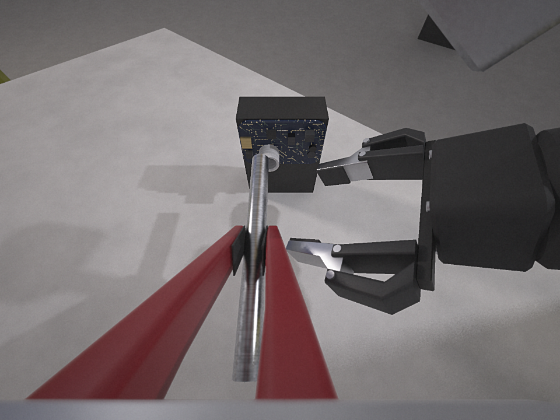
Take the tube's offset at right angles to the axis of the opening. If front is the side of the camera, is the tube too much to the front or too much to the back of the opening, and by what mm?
Too much to the front, 16 mm.

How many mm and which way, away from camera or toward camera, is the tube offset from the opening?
16 mm toward the camera.

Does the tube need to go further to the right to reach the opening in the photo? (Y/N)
Y
